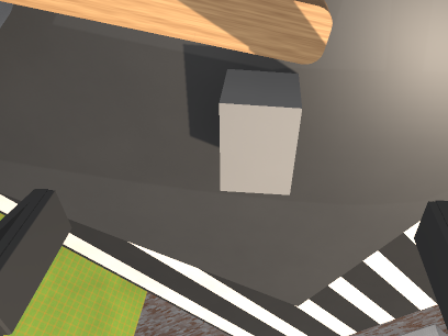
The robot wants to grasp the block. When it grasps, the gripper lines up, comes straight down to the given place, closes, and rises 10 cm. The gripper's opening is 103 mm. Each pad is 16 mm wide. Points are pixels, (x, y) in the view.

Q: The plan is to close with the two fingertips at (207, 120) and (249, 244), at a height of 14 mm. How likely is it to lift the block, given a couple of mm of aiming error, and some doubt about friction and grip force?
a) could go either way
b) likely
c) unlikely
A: c
